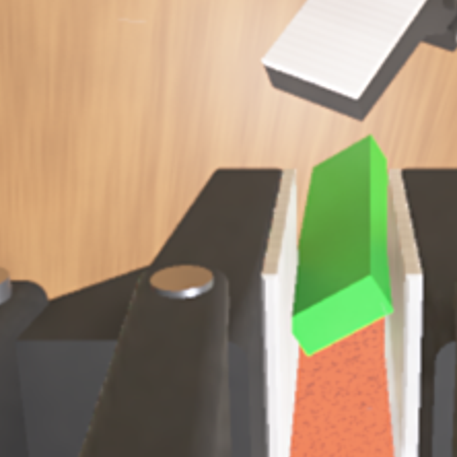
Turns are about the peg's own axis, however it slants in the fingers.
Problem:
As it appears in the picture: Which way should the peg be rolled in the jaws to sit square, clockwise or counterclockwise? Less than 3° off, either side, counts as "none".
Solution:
Clockwise

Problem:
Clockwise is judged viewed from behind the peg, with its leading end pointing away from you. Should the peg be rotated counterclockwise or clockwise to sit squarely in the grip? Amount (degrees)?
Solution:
32° clockwise

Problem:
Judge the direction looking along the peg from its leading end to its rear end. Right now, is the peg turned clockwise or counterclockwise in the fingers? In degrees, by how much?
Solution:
32° clockwise
